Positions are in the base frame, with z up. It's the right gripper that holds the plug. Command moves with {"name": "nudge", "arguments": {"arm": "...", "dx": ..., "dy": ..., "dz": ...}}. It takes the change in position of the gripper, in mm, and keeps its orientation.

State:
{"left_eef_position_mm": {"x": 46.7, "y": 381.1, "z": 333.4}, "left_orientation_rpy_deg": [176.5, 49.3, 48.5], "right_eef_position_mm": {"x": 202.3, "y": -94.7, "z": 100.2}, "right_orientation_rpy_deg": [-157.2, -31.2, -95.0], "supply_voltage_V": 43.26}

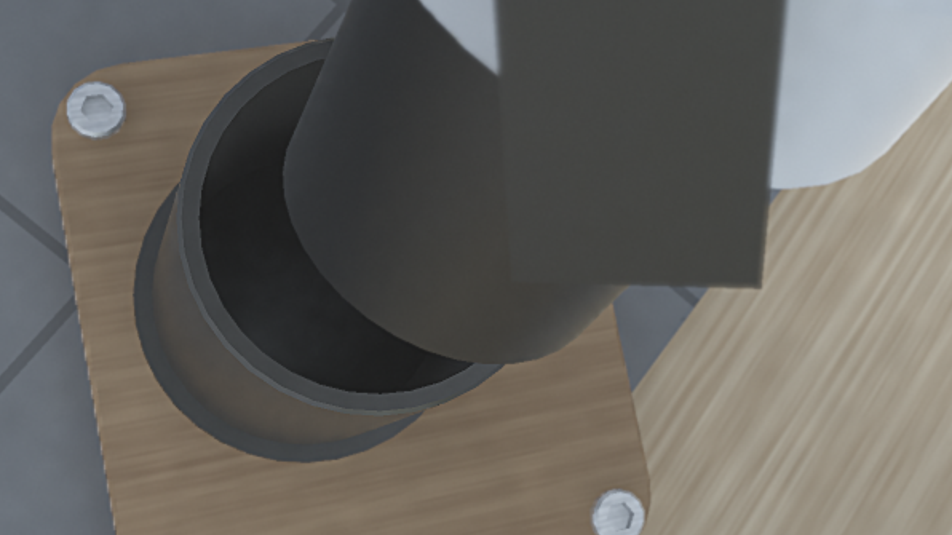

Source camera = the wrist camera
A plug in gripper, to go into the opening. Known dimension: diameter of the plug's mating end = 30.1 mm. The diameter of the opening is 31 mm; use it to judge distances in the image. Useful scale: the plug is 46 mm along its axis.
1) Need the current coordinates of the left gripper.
{"x": 46.7, "y": 381.1, "z": 333.4}
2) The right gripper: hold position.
{"name": "nudge", "arguments": {"arm": "right", "dx": 0.0, "dy": 0.0, "dz": 0.0}}
